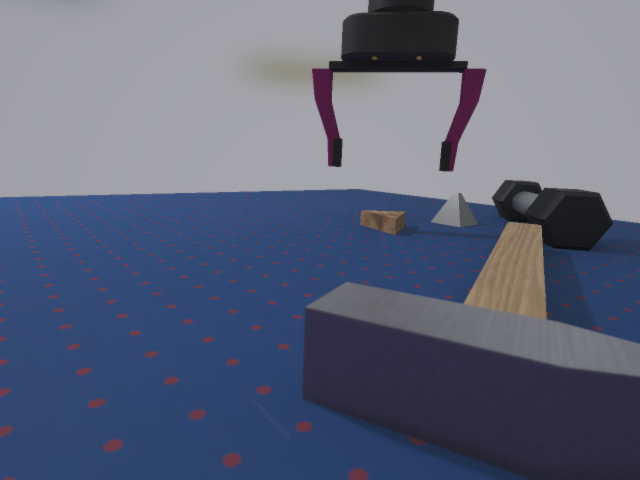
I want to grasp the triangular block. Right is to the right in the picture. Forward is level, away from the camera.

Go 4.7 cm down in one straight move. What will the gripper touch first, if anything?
Nothing
